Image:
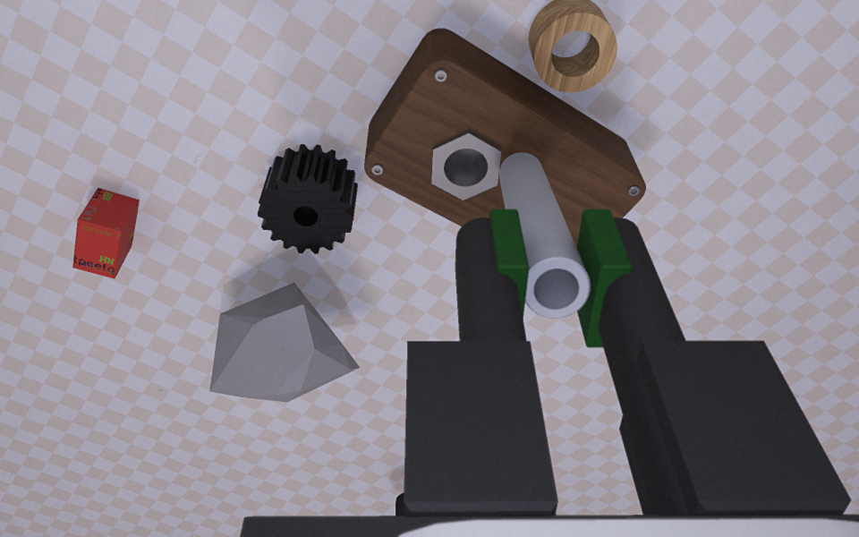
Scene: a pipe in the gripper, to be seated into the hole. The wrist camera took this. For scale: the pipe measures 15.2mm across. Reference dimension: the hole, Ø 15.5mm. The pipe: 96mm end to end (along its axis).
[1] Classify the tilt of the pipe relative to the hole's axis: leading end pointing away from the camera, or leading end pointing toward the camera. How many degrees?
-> Away, 16.1 degrees
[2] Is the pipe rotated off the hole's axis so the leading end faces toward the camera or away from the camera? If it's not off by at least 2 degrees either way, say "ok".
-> Away
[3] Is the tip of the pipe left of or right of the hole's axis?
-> Right
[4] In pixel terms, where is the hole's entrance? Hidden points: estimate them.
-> (465, 167)
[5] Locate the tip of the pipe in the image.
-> (520, 173)
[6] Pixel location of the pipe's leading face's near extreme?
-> (518, 152)
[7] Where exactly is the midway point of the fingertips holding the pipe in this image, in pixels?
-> (545, 249)
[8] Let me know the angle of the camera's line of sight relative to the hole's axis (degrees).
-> 31.1 degrees
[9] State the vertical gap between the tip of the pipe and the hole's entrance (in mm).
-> 5 mm
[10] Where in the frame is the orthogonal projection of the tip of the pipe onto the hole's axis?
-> (466, 174)
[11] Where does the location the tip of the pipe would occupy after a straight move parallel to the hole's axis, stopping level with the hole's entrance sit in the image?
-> (519, 167)
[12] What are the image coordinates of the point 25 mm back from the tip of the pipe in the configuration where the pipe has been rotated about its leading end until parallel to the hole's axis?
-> (529, 215)
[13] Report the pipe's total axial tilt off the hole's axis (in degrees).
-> 16.1 degrees
